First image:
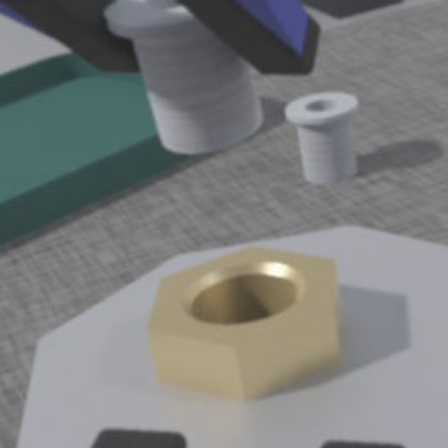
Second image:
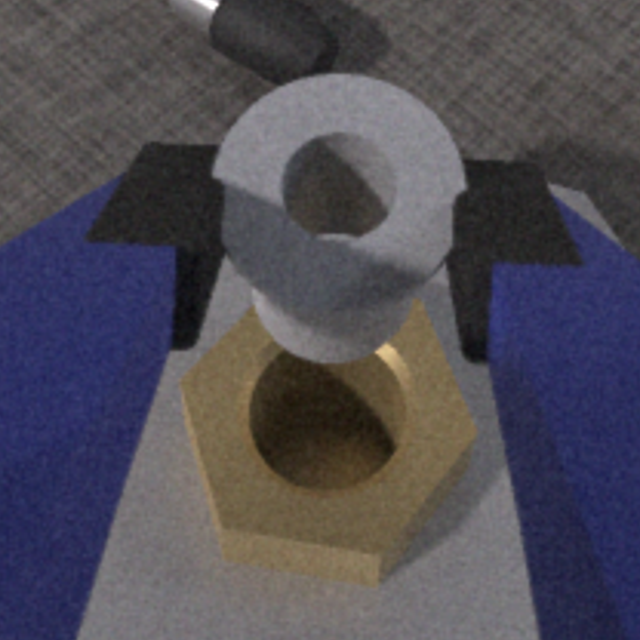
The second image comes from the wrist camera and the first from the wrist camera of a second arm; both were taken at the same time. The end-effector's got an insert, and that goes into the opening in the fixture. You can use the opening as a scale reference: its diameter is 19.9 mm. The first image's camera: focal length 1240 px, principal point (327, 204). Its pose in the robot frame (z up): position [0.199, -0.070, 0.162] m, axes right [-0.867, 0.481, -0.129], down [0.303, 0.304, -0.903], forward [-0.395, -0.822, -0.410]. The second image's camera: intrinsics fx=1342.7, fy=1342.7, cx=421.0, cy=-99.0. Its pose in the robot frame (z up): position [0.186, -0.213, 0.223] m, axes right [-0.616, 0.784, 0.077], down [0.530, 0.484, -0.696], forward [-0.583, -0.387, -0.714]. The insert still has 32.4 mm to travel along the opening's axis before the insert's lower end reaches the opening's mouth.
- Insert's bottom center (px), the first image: (212, 127)
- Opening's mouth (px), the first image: (243, 292)
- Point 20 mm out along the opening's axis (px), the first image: (225, 192)
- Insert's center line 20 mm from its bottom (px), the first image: (183, 19)
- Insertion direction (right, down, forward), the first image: [0.13, 0.90, 0.41]
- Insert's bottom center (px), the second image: (333, 281)
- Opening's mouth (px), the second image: (328, 406)
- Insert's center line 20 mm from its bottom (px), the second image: (338, 204)
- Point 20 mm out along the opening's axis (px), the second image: (332, 332)
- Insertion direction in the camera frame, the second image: [-0.08, 0.70, 0.71]
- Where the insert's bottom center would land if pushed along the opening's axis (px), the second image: (326, 408)
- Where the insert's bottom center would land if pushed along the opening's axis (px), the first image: (241, 293)
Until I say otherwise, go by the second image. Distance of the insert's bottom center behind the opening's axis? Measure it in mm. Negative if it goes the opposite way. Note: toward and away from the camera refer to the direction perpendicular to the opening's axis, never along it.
-0.3
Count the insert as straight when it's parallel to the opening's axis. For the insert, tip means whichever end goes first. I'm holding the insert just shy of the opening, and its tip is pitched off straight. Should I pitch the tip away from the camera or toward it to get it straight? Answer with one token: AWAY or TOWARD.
TOWARD
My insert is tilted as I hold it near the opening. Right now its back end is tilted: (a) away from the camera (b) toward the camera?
b
